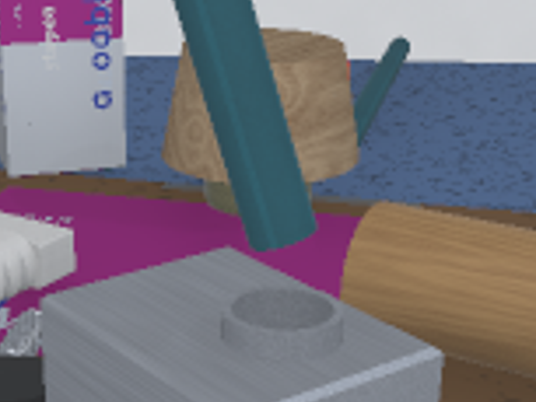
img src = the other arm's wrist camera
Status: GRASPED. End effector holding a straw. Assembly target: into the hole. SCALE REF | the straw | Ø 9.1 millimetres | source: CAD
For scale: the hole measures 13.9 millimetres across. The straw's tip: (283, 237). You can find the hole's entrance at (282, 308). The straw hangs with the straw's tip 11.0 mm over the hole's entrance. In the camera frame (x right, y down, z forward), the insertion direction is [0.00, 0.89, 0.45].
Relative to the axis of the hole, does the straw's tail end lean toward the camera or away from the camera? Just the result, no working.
Away

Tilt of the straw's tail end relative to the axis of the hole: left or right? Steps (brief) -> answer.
Lower end at (283, 237)
20 mm back along its center line: (238, 88)
If it were straight, that would be at (289, 84)
The difference has a component of 51.0 px left
At about 8.12 px/mm, that's 51.0 / 8.12 = 6.3 mm
Its tail end leans asin(6.3 / 20) = 18° that way, so its lower end points right
Answer: Left

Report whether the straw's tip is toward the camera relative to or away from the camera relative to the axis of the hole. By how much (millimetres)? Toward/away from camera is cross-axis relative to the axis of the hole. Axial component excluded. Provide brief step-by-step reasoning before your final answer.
Lower end at (283, 237), hole at (282, 308)
Gap along the axis ≈ 11.0 mm
Pushed straight in, it lands at (280, 314)
Its miss has a component of 5.9 px toward the camera
Scale that way ≈ 3.04 px/mm
Offset = 5.9 / 3.04 = 1.9 mm
Answer: Toward, 1.9 mm

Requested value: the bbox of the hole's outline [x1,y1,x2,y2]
[231, 288, 334, 329]

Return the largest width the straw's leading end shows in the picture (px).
71 px

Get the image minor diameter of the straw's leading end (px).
19 px

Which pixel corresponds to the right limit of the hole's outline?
(334, 310)

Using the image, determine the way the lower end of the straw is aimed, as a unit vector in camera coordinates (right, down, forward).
[0.31, 0.89, 0.33]
